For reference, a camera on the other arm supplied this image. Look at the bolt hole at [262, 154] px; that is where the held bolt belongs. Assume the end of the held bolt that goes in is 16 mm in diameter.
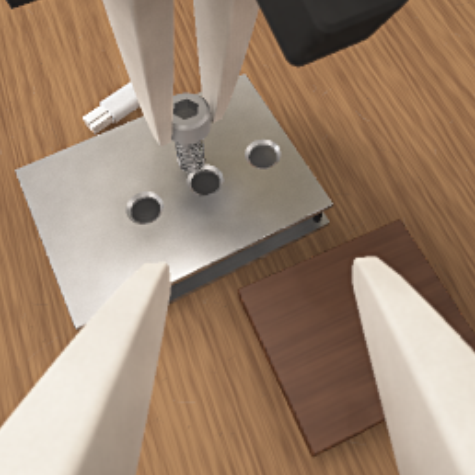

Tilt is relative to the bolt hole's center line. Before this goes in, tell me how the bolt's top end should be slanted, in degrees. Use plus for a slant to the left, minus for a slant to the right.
+4°
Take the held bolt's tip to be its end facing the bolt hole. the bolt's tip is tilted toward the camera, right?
yes
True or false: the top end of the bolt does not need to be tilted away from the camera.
True
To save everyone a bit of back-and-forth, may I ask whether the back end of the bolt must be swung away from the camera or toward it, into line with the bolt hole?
Toward
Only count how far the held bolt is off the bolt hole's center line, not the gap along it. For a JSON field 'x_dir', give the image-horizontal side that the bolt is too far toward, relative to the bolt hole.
left
